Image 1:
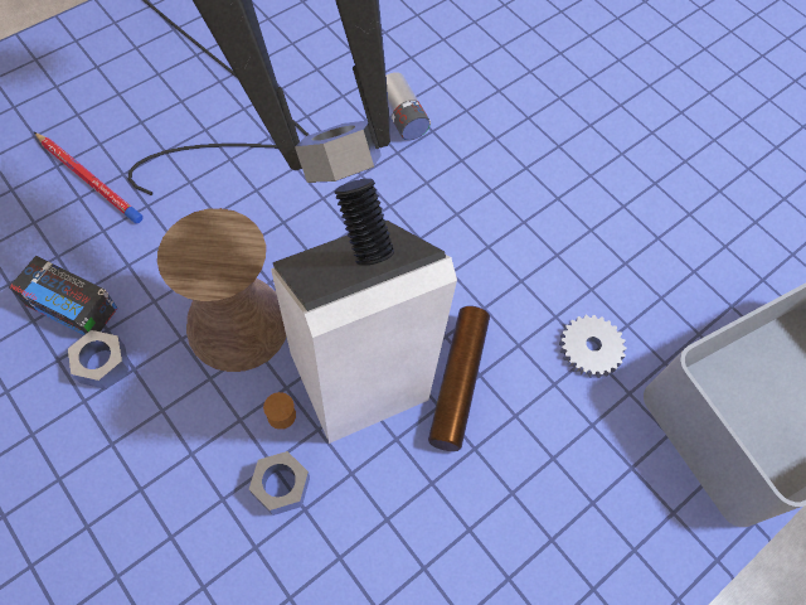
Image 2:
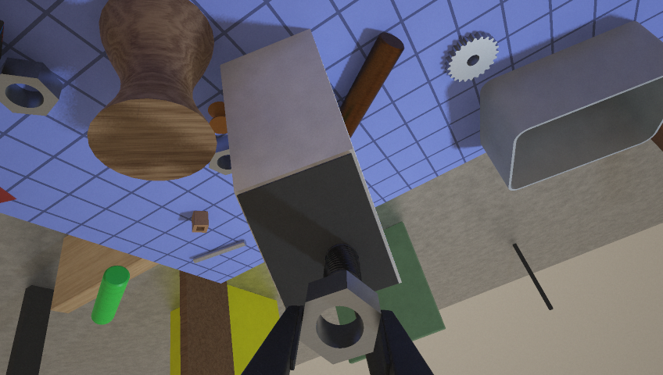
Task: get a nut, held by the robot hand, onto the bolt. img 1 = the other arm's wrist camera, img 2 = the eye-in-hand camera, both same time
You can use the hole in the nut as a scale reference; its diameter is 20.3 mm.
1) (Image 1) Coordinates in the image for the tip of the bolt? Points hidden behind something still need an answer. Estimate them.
(353, 184)
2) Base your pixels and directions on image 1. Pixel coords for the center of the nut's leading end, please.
(344, 169)
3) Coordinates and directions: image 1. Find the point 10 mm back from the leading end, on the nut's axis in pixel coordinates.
(338, 148)
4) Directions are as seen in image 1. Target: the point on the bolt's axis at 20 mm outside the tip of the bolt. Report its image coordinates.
(341, 142)
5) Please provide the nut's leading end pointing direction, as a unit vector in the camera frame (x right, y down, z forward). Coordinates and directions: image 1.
[0.27, 0.88, 0.40]
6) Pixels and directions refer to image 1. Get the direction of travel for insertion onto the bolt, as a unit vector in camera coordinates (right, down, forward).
[0.26, 0.89, 0.37]
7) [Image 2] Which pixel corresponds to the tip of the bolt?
(342, 288)
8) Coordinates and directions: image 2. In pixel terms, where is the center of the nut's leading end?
(339, 305)
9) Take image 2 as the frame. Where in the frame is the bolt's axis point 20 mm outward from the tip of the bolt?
(342, 310)
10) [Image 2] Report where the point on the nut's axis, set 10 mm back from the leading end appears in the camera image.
(339, 318)
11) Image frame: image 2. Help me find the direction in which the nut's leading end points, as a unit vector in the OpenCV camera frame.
[0.02, -0.24, 0.97]
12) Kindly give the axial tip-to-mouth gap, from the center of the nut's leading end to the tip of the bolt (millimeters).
8.8
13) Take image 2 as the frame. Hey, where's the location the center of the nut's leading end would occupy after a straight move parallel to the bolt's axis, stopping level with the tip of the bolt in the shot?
(339, 296)
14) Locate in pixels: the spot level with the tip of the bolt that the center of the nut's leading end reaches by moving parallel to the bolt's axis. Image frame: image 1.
(350, 187)
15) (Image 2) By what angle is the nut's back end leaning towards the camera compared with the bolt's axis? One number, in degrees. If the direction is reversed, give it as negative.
-2
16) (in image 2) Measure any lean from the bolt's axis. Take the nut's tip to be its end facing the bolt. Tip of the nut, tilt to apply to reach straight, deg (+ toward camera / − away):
-2°
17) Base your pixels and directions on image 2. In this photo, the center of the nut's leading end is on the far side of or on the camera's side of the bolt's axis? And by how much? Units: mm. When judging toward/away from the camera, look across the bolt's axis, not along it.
4.1 mm to the far side
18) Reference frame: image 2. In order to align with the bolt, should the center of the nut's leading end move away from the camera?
No
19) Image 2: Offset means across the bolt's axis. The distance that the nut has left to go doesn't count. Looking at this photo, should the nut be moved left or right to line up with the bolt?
It should be moved right.
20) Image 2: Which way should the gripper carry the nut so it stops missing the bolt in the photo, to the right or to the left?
It should carry it to the right.
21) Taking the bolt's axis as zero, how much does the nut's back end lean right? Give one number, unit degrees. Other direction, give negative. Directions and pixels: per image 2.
0
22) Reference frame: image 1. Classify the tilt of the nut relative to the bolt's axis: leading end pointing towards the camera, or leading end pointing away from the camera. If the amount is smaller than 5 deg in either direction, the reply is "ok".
ok
